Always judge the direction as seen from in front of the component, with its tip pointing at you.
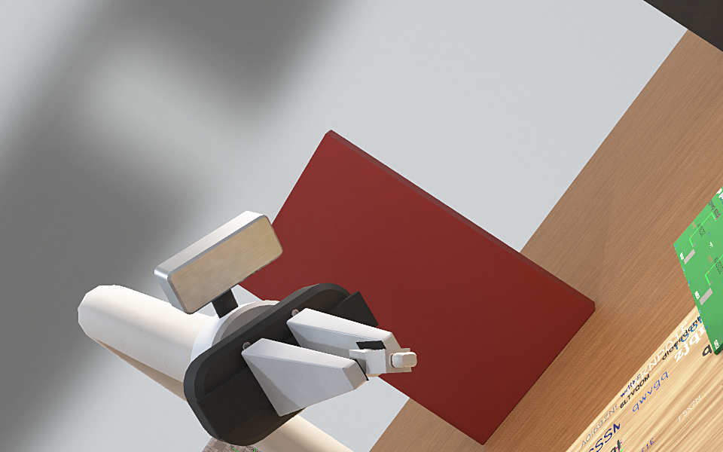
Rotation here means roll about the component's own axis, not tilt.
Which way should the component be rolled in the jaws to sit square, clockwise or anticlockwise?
Anticlockwise
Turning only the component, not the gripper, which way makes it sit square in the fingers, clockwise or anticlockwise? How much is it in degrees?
31 deg anticlockwise
